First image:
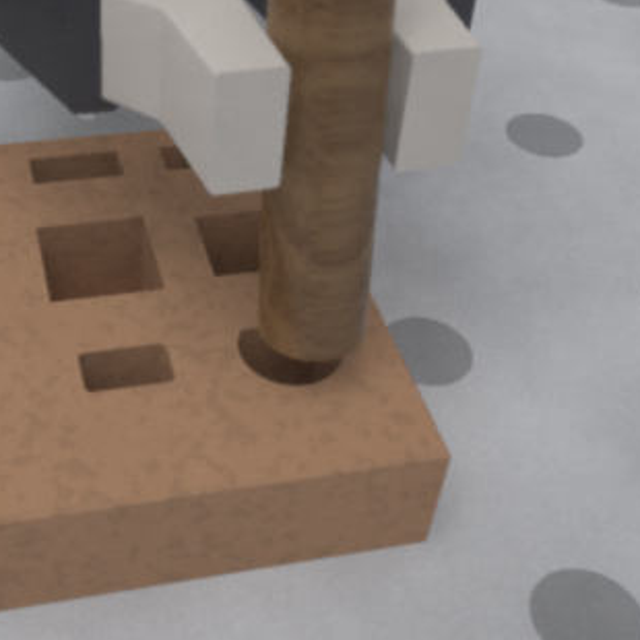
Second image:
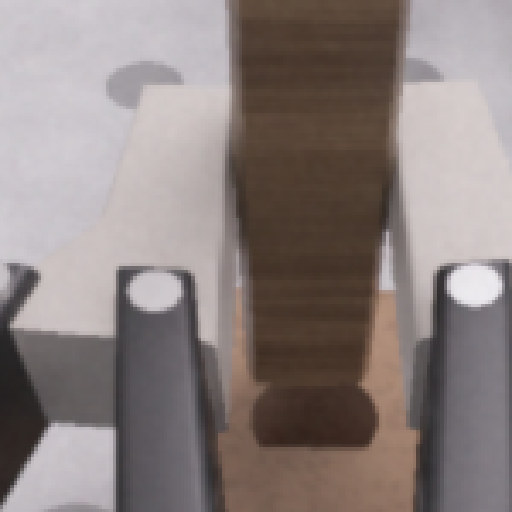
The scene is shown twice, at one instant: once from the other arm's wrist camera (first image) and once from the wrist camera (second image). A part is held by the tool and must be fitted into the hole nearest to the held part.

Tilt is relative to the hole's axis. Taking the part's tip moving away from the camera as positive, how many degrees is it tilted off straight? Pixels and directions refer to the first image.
-6°

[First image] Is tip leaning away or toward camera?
toward

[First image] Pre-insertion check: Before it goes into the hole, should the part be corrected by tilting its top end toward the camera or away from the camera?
Its top end should be tilted 6° toward the camera.

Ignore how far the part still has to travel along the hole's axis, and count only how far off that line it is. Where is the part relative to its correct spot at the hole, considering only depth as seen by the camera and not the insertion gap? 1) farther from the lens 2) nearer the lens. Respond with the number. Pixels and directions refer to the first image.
2

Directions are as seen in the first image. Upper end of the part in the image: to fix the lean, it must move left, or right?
right

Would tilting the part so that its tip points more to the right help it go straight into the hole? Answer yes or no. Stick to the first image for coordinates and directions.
no

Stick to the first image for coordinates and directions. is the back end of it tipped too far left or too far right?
left

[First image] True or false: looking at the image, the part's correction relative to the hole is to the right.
False

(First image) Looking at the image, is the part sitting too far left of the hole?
No
